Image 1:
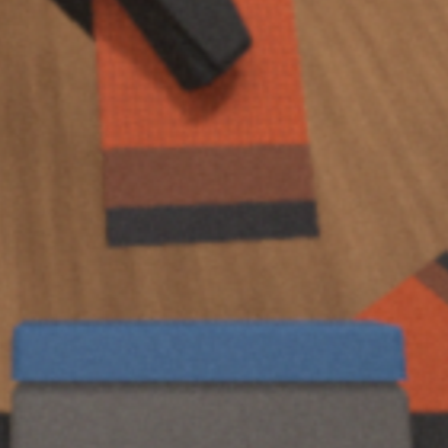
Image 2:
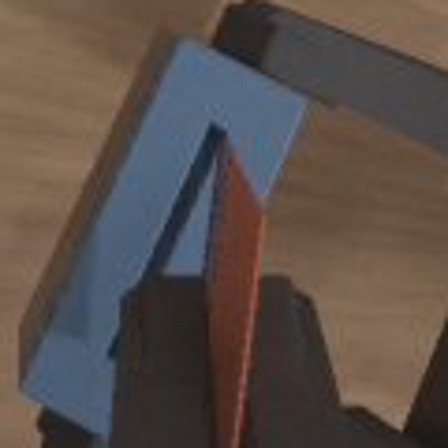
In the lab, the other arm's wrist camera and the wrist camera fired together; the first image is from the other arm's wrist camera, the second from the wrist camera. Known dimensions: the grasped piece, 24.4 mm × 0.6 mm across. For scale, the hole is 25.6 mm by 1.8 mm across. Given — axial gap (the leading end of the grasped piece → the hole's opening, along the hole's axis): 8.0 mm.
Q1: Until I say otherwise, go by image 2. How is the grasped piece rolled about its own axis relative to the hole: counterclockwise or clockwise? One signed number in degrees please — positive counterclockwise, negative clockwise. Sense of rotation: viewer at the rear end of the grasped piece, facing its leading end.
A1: 17.8

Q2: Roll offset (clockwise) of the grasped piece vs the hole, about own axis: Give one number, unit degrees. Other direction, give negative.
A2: -17.8

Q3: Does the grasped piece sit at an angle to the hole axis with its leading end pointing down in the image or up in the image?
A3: Up

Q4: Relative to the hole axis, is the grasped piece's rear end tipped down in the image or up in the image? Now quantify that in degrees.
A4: Down, 2.3°

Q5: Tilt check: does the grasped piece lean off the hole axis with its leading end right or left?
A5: Right

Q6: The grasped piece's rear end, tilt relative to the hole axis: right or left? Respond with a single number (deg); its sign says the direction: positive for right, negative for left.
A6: -2.8

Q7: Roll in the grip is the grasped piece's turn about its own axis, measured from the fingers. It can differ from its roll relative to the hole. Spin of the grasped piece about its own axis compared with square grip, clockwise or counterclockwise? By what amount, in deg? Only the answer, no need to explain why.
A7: Clockwise, 7.9°
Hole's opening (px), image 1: (202, 322)
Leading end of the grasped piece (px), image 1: (216, 242)
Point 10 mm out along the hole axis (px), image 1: (199, 223)
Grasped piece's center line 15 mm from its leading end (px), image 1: (203, 99)
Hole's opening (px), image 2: (166, 241)
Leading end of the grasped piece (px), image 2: (206, 257)
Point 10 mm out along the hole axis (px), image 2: (175, 262)
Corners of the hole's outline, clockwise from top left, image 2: (210, 123), (225, 131), (120, 364), (105, 356)
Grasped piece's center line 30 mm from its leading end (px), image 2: (235, 356)
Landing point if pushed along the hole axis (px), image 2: (197, 241)
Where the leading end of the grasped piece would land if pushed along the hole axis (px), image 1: (219, 324)

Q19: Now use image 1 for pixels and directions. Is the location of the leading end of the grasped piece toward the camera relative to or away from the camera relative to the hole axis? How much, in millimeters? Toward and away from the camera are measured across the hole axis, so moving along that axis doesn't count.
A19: Toward, 3 mm
